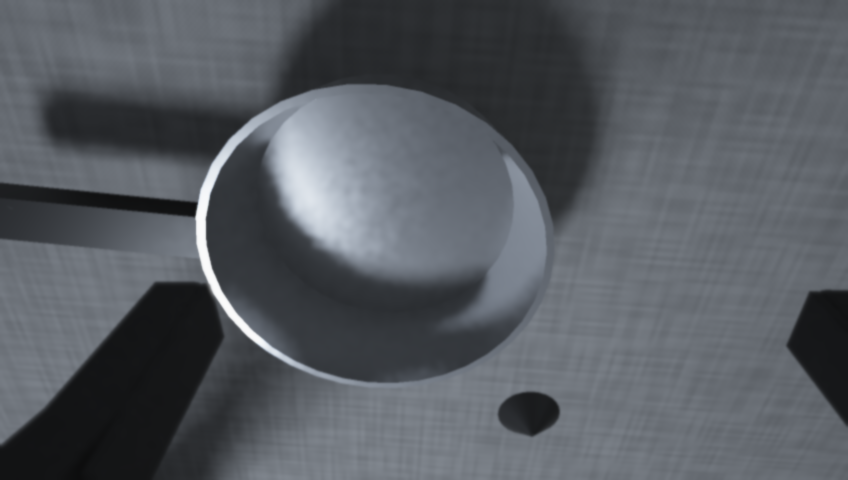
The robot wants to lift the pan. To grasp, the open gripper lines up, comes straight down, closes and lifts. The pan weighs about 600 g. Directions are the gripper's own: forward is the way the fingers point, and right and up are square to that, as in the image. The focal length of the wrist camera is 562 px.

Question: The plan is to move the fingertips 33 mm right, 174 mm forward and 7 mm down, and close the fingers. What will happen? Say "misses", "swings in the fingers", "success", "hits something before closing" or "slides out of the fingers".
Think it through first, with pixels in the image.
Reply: Open fingertips: (431, 78) and (655, 77)
Their height above the table: 12 mm
Way in: a finger hits the pan at (427, 94).
Answer: hits something before closing

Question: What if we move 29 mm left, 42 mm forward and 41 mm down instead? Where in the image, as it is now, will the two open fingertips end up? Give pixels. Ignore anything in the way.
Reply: (197, 331) and (554, 337)

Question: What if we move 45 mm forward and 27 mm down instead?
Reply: (297, 283) and (670, 287)

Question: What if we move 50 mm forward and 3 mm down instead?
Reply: (289, 197) and (684, 200)

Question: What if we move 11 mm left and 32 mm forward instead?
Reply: (222, 218) and (666, 222)

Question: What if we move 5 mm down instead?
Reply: (224, 332) and (786, 341)
